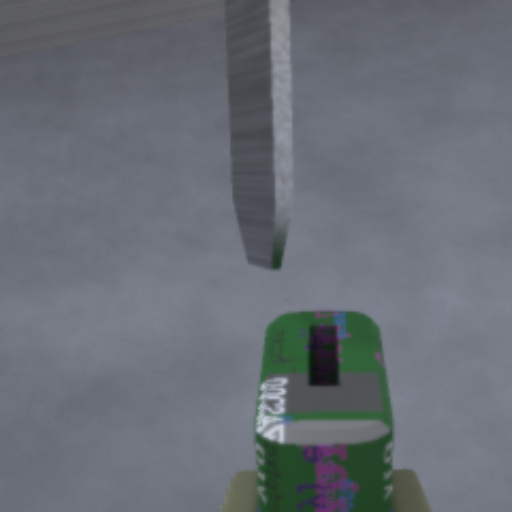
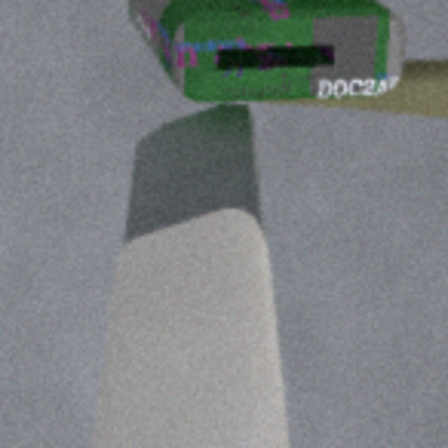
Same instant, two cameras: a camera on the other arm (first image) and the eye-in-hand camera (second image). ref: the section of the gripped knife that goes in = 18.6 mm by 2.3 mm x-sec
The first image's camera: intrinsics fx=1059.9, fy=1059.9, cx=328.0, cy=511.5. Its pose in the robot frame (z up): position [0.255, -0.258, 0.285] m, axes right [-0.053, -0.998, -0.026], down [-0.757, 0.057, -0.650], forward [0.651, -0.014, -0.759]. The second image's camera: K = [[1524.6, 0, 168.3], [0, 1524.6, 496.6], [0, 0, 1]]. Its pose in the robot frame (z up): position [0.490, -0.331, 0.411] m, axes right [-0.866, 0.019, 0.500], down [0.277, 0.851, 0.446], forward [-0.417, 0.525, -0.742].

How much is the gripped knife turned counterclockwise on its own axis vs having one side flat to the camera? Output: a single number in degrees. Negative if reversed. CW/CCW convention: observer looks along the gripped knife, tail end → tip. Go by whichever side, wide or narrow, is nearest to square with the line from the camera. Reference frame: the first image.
17

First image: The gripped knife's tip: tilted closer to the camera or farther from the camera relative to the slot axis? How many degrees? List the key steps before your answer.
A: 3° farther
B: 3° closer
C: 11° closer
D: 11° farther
If it were straight, the gripped knife would be seen about 74° from end-on
It's seen about 85° from end-on
Its tail end leans 85 - 74 = 11° farther from the camera, so its tip points closer to the camera
Answer: C

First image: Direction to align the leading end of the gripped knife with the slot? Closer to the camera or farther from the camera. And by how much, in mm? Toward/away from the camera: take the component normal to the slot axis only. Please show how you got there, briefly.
The first image: tip at [263, 266], slot at [323, 353]
The second image: tip at [194, 116], slot at [275, 57]
Let g be the gap along the axis, d the offset away from the first image's camera, and s the offset to the right in the first image
s ≈ -7.0 mm
In the first image it looks 11.0 mm out along the axis: 0.93 g + 0.35 d + 0.01 s = 11.0
In the second image it looks -2.8 mm out along the axis: 0.33 g - 0.65 d - 0.68 s = -2.8
Solving: g = 6.3 mm, d = 14.8 mm
Answer: 14.8 mm closer

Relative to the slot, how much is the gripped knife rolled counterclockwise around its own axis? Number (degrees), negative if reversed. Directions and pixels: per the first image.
20

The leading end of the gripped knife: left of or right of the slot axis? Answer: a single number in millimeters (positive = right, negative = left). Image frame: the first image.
-7.0

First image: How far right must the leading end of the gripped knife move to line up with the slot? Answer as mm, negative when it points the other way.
7.0

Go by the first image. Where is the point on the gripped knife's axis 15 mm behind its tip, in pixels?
[259, 141]

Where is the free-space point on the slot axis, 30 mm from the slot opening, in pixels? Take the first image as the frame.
[319, 81]

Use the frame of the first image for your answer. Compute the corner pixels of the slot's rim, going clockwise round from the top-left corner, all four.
[309, 325], [337, 324], [339, 385], [307, 386]

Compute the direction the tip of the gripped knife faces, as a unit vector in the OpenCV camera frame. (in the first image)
[0.01, 0.95, 0.31]

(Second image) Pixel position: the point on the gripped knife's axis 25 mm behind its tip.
[194, 163]

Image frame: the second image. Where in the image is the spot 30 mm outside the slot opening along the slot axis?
[322, 106]

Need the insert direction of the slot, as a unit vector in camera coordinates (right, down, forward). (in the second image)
[-0.17, -0.49, 0.86]

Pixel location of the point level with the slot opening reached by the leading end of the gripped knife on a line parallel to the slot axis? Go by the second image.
[187, 106]

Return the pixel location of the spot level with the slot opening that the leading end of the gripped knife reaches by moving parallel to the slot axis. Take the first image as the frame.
[265, 314]

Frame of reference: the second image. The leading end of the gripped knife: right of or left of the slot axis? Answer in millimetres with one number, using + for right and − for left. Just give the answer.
-14.6

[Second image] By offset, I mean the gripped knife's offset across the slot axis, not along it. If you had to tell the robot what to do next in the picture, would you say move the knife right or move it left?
I'd say move it right.
